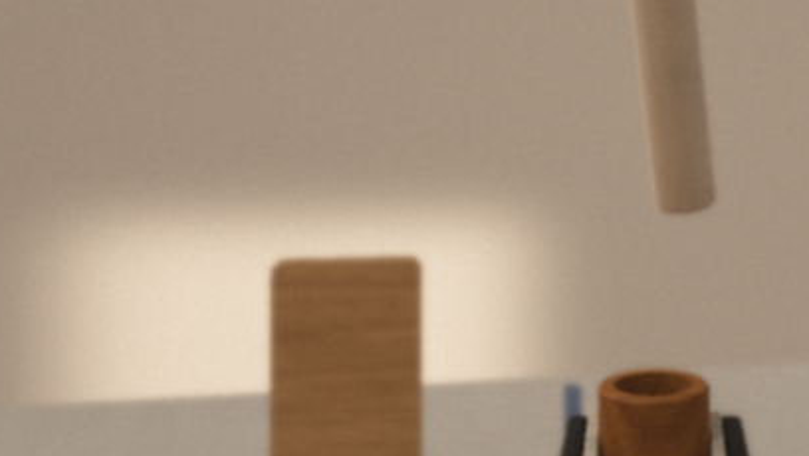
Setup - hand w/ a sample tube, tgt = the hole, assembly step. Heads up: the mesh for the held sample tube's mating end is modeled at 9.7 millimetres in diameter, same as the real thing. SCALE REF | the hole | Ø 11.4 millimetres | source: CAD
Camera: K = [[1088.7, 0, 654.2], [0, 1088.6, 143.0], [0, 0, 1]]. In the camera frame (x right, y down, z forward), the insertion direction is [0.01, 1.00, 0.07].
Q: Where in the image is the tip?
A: (686, 204)

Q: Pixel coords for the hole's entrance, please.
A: (653, 383)

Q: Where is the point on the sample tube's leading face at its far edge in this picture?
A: (685, 195)

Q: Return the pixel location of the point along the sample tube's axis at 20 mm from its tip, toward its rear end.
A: (671, 78)

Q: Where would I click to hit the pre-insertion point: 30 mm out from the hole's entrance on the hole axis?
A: (650, 175)

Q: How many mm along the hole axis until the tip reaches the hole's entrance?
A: 24.0 mm

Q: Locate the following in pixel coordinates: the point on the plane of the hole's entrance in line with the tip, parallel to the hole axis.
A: (688, 357)

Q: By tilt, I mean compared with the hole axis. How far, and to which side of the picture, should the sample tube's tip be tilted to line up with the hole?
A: 6° to the left

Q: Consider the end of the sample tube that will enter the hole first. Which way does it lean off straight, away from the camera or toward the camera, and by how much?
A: Away from the camera, 11°

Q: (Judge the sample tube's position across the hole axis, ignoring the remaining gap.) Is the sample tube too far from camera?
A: Yes

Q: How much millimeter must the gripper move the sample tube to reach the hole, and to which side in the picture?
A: 5.2 mm to the left

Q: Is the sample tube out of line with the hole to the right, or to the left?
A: right
